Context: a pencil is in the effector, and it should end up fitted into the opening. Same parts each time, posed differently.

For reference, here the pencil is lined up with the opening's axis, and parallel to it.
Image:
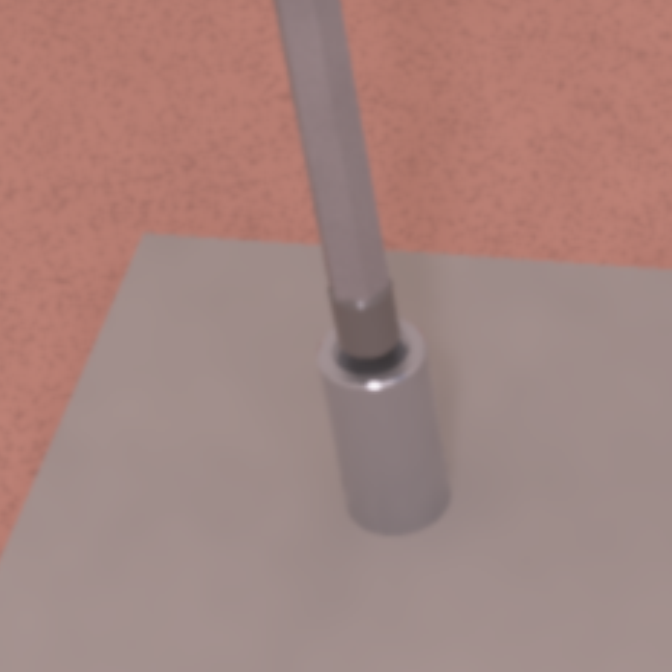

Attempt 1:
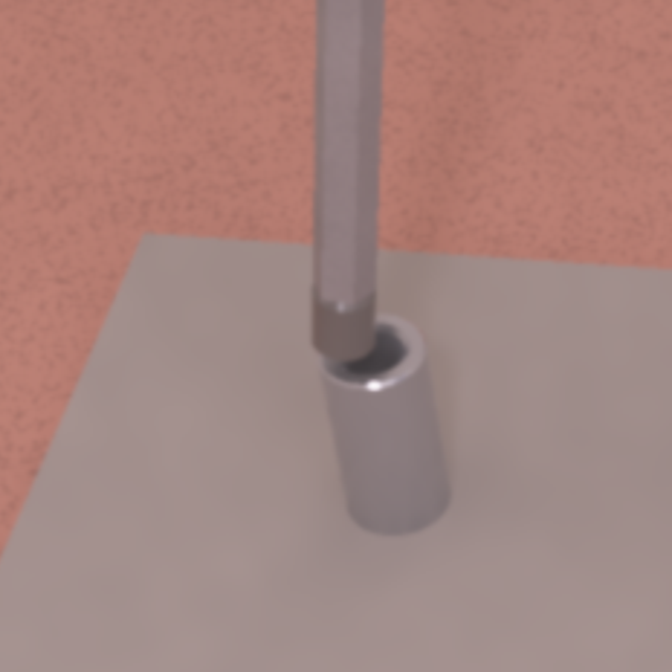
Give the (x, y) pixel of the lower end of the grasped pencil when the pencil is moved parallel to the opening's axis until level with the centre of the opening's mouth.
[345, 357]

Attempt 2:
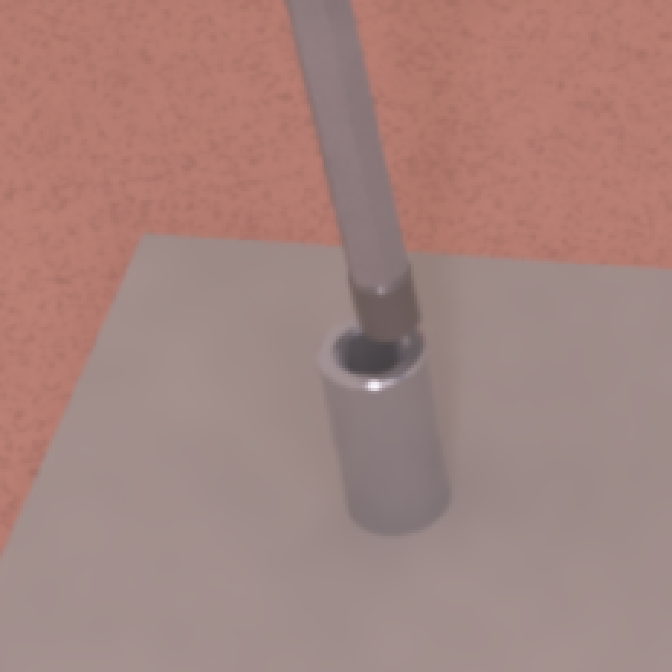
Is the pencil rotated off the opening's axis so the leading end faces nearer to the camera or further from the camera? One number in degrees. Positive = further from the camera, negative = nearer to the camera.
2
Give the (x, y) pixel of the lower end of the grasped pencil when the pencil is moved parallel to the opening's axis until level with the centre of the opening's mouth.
[392, 334]

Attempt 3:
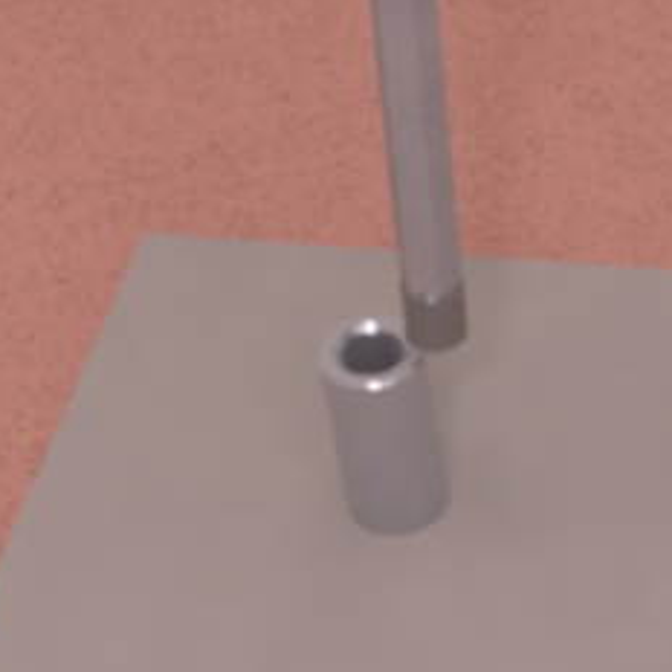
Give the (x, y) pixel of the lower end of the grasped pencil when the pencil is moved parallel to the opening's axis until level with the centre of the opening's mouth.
[439, 347]

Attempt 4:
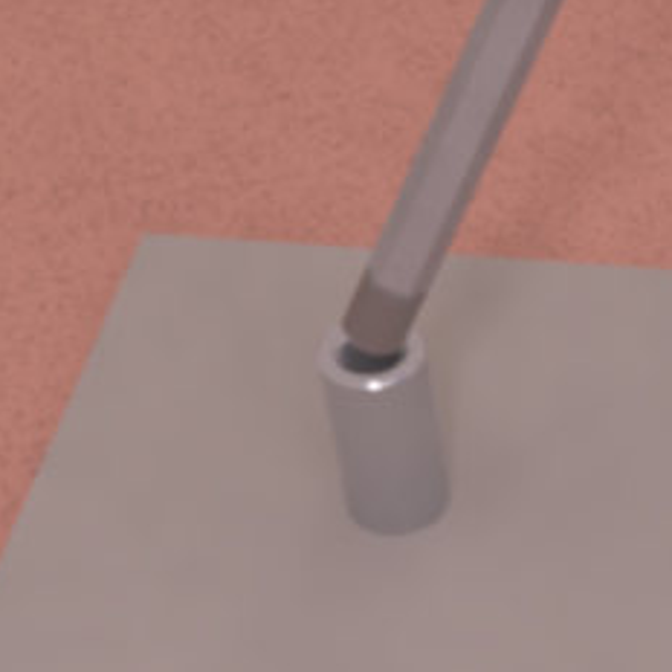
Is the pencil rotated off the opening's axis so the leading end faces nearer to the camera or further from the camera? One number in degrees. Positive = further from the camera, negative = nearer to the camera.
0
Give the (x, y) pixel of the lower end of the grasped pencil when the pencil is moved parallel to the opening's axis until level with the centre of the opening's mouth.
[383, 406]

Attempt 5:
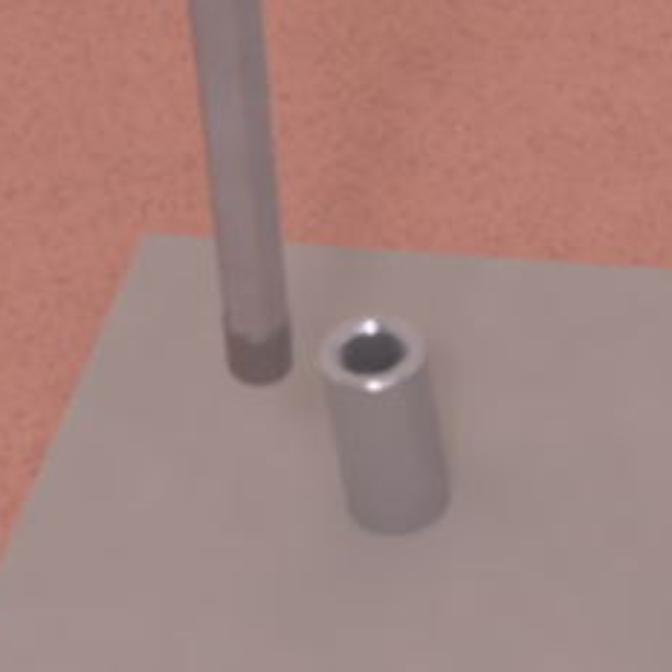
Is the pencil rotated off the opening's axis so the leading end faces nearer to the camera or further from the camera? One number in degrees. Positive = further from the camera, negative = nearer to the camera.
9
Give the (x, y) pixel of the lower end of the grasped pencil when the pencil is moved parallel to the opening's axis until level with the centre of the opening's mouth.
[273, 422]

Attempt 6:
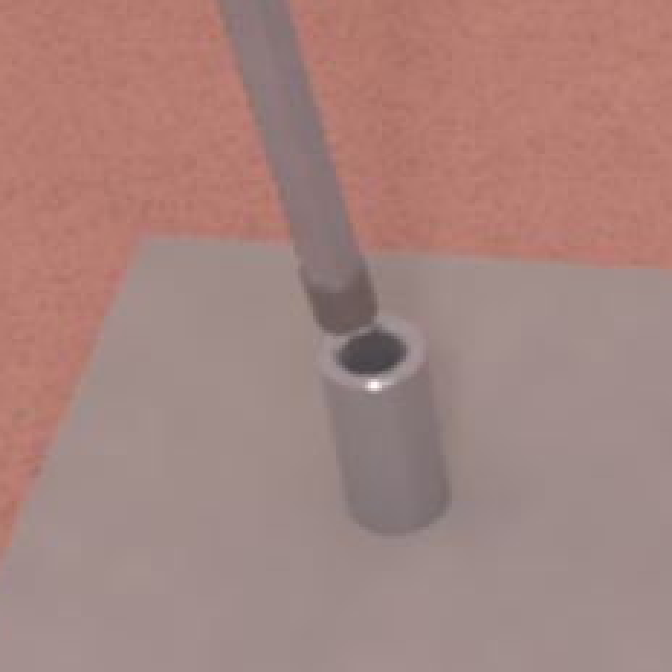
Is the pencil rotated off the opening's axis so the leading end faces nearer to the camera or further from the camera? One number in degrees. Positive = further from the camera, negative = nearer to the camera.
8
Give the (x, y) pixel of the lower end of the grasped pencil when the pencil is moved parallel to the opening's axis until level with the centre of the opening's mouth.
[358, 373]

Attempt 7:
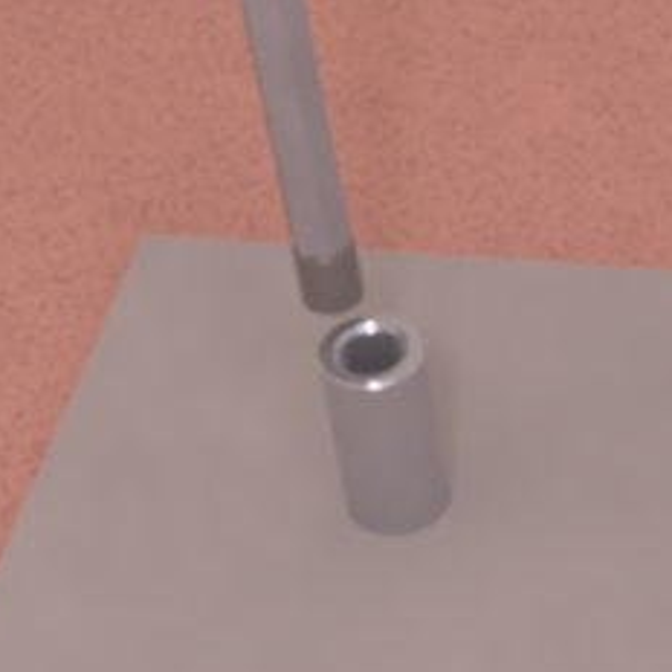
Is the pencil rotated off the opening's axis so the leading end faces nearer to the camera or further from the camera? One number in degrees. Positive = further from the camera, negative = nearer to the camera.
-1
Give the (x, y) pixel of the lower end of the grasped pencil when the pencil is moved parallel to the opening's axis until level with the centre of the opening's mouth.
[336, 312]
